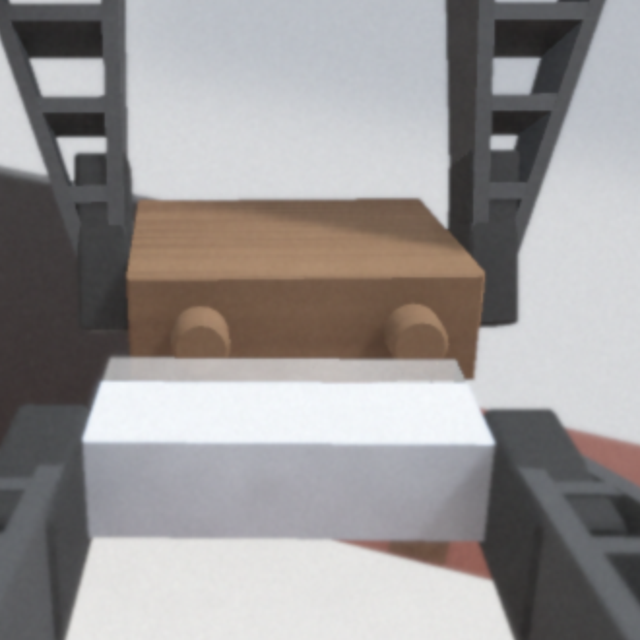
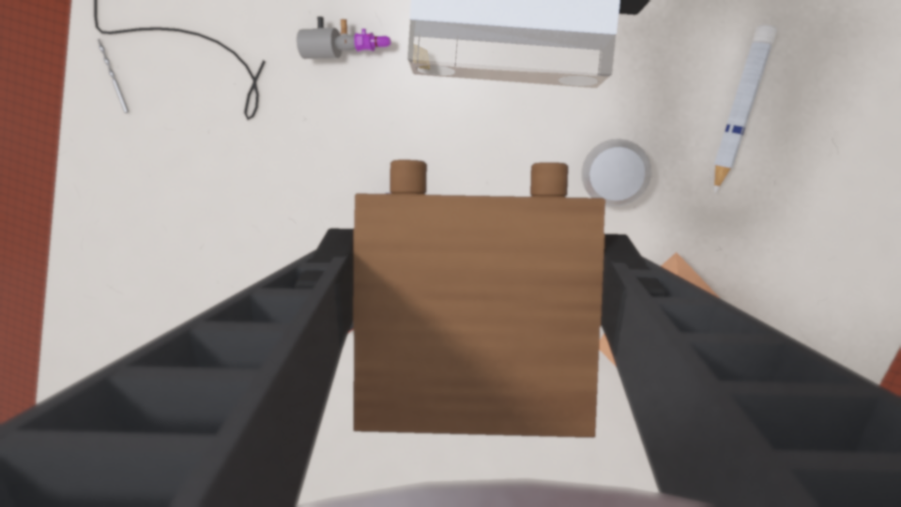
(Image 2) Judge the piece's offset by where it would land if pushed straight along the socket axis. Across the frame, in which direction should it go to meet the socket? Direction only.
right
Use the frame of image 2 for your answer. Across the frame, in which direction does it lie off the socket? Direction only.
left
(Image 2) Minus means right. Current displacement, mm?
4 mm
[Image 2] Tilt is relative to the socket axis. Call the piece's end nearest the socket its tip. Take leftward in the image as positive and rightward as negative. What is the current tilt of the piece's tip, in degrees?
3°
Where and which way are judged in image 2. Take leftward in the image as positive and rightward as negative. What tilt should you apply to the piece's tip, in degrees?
-3°
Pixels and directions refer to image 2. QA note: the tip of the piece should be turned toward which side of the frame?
Right
